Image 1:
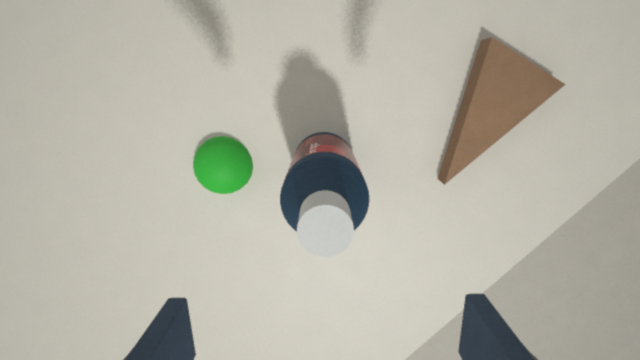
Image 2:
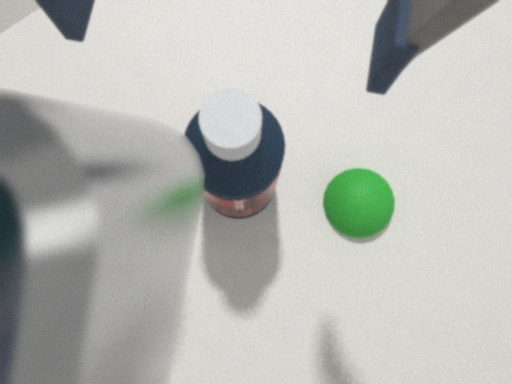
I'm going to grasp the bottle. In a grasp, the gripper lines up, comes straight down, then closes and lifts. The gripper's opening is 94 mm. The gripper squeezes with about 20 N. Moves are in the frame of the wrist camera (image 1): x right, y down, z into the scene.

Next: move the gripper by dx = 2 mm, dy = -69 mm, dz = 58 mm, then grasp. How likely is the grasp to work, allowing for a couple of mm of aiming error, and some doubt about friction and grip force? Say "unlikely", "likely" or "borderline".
unlikely

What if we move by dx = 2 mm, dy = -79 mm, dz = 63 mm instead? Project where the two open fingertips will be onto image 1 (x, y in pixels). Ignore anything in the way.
(242, 130) and (415, 127)
